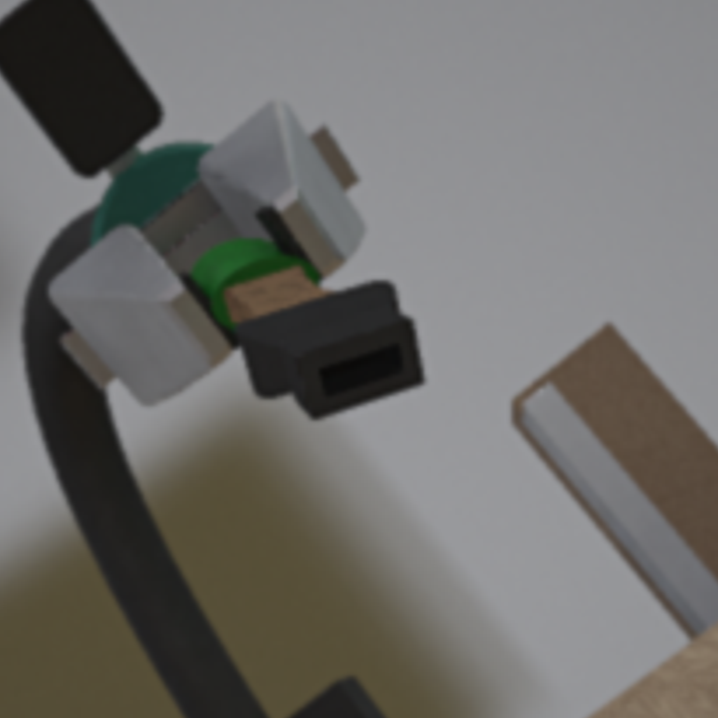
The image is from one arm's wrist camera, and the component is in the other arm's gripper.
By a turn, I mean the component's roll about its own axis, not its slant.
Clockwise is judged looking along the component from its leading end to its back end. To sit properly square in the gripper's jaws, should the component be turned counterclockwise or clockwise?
counterclockwise
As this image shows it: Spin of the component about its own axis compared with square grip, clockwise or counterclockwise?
clockwise
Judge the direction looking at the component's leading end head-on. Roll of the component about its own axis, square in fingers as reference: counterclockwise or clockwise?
clockwise
